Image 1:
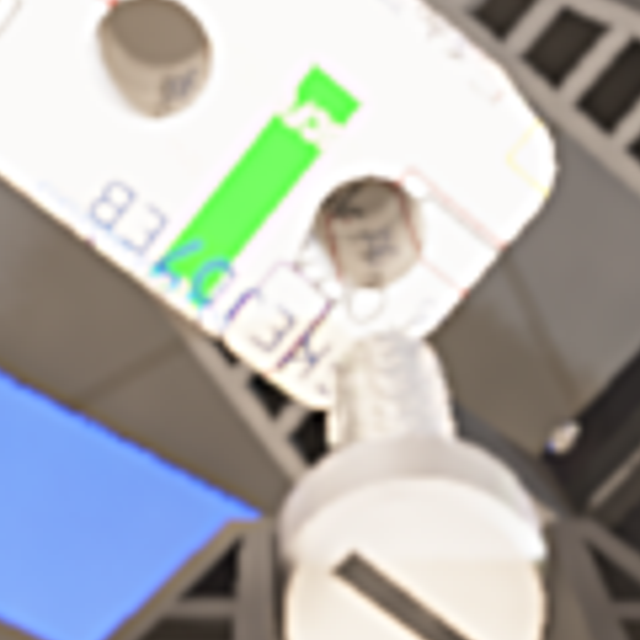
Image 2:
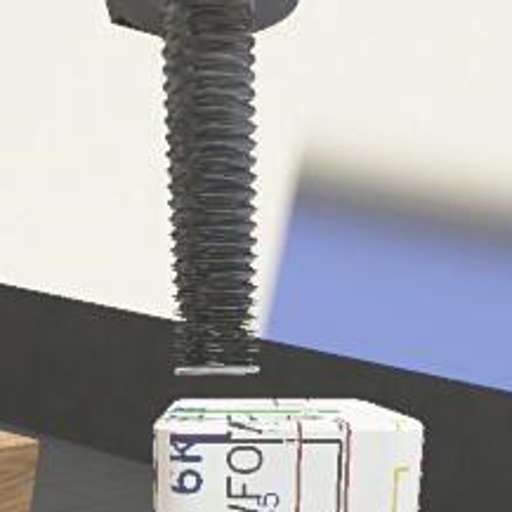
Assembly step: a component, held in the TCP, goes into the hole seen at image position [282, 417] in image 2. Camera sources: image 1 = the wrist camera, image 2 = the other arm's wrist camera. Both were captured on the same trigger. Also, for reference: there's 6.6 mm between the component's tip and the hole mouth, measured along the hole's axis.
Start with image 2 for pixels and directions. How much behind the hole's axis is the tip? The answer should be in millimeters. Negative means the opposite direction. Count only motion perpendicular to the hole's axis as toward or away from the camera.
-10.5

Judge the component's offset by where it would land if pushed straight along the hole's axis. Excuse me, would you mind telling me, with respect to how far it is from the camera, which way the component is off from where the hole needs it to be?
Too near the camera

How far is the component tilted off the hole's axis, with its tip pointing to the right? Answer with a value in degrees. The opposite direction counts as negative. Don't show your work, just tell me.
+2
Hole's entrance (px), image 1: [368, 233]
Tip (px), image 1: [384, 378]
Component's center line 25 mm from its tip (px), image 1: [395, 469]
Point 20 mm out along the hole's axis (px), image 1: [383, 288]
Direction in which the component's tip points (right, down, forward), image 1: [-0.01, -0.46, 0.89]
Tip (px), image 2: [217, 374]
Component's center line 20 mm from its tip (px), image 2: [212, 216]
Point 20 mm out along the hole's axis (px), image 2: [285, 276]
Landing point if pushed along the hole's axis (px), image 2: [217, 423]
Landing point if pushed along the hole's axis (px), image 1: [380, 358]
